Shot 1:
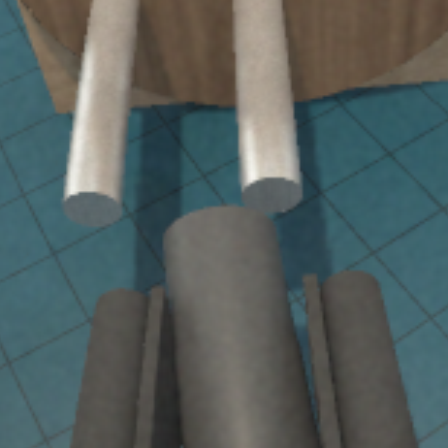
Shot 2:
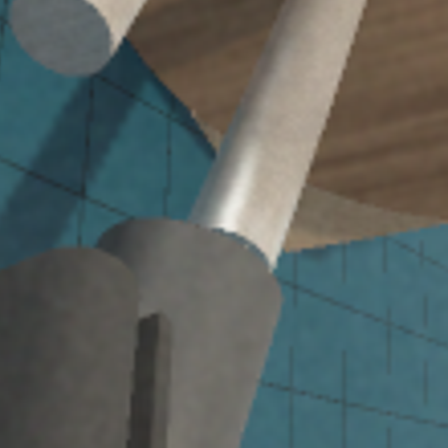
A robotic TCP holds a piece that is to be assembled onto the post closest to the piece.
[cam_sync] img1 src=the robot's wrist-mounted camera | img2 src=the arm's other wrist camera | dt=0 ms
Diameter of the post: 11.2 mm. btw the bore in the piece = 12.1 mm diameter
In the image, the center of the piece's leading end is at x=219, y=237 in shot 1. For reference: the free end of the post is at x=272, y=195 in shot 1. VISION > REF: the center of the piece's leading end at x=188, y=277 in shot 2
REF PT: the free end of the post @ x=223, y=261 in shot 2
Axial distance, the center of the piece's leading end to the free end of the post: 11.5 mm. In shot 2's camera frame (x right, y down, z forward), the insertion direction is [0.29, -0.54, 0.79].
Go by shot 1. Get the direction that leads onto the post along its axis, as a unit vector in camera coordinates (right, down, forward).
[-0.11, -0.72, 0.69]

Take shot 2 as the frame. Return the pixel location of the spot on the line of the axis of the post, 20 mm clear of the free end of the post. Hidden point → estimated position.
x=165, y=403

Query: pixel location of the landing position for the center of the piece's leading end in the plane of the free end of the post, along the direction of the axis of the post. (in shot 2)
x=222, y=197

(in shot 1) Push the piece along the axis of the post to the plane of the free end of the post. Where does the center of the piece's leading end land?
x=218, y=182

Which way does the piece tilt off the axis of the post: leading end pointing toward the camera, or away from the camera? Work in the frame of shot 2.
Toward

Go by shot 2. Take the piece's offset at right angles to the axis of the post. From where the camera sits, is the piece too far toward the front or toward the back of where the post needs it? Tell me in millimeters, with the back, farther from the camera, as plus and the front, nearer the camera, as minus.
-10 mm

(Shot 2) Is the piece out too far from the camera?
No
